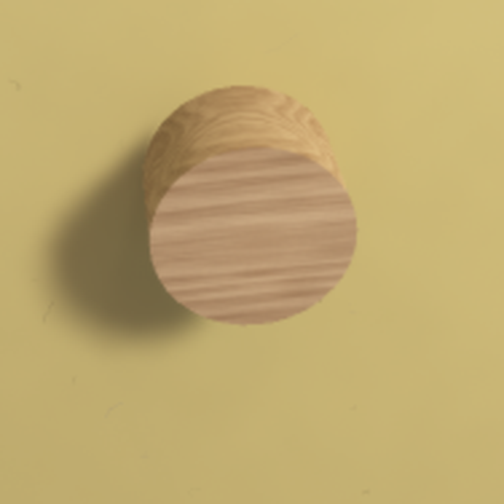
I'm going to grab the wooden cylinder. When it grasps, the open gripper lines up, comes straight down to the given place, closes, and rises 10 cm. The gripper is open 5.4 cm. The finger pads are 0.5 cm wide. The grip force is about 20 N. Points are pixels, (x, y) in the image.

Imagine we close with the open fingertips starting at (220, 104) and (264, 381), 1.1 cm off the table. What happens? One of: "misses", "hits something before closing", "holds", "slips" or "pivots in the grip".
holds
